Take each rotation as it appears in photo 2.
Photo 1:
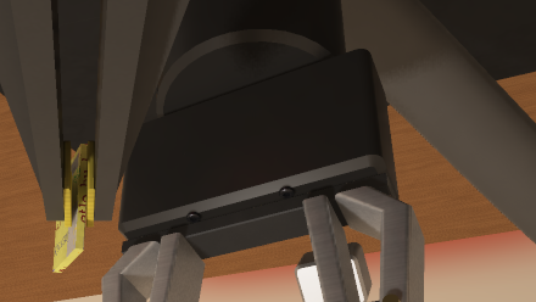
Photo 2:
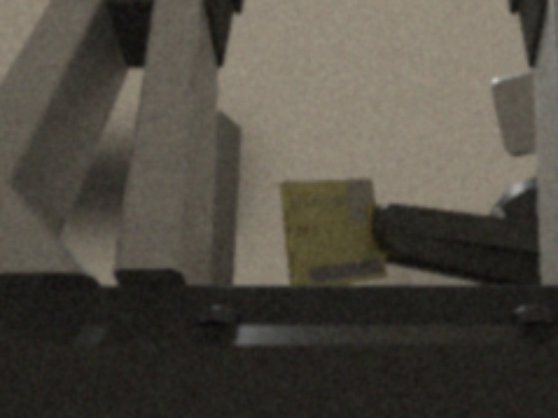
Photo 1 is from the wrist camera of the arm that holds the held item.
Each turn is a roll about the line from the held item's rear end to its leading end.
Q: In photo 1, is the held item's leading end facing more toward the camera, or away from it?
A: away
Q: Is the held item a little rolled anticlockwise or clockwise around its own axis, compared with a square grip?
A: anticlockwise
